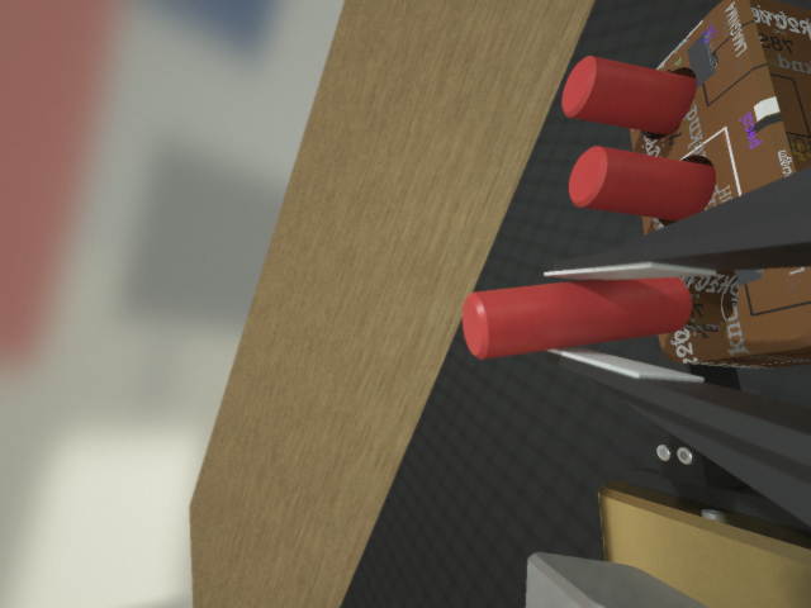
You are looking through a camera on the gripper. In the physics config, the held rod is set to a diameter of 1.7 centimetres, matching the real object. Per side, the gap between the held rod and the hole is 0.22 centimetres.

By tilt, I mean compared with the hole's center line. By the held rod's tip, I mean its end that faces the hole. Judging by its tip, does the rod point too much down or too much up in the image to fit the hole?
up

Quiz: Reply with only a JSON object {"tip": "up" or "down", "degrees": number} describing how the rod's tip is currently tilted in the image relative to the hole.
{"tip": "up", "degrees": 12}

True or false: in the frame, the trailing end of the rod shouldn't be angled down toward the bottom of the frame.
True

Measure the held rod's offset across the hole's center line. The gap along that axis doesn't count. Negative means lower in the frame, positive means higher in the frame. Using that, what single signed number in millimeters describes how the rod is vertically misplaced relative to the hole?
-2.9 mm

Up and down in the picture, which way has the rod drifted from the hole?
Down

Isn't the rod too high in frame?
No

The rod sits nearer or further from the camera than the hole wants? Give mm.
Nearer, 1.6 mm.
